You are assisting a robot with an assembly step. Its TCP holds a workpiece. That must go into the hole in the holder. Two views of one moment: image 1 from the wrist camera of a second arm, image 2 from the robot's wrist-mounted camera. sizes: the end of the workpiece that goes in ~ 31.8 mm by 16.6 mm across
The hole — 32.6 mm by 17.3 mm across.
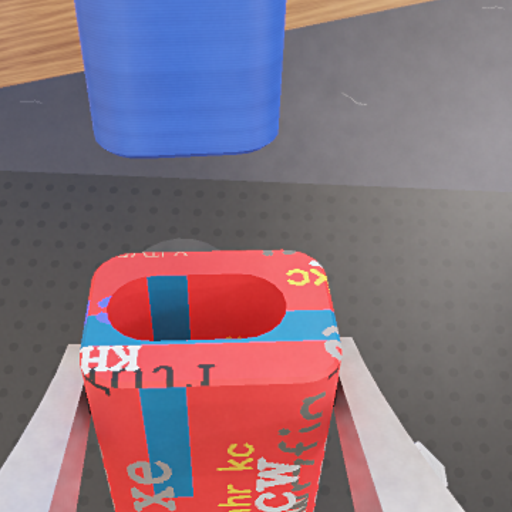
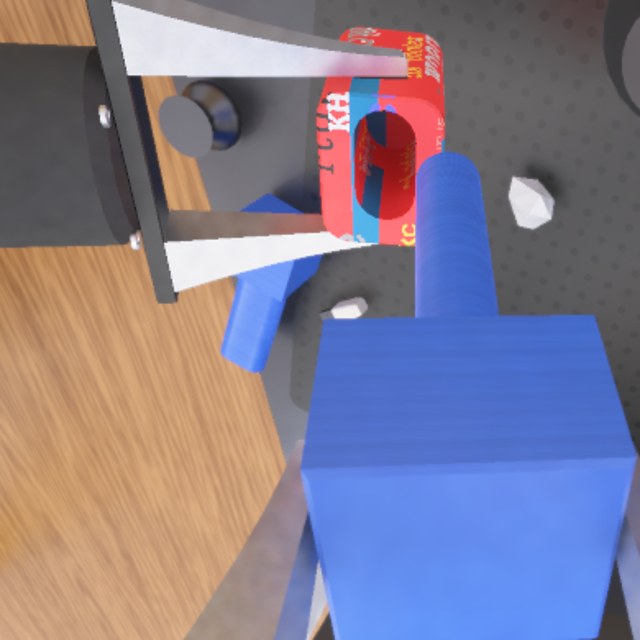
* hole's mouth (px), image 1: (197, 305)
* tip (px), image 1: (187, 136)
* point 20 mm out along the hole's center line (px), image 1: (192, 214)
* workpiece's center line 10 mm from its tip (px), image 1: (185, 79)
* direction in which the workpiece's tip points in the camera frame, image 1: [-0.02, 0.71, 0.70]
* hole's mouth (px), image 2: (385, 167)
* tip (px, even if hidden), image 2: (448, 208)
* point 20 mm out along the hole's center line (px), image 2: (381, 199)
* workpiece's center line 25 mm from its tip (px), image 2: (451, 257)
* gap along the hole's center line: 24.0 mm
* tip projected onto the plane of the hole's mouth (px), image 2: (447, 169)
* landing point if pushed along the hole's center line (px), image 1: (192, 245)
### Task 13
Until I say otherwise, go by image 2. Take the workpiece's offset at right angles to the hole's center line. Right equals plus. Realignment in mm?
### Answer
-17.6 mm
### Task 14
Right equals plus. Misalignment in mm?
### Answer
17.6 mm
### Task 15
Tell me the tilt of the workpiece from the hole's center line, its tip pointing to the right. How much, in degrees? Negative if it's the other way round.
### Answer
-1
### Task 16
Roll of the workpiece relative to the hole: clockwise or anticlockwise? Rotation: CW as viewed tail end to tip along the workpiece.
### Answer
anticlockwise
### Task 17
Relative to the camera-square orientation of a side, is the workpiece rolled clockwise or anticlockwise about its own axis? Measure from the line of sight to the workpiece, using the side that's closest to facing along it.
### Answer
clockwise
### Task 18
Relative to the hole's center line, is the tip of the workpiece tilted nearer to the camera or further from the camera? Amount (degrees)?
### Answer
0°
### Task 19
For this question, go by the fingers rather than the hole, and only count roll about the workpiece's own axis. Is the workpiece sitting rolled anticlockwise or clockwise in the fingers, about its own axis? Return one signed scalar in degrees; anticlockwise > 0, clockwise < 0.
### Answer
-1
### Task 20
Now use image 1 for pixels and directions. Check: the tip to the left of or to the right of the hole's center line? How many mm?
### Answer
left, 0.3 mm
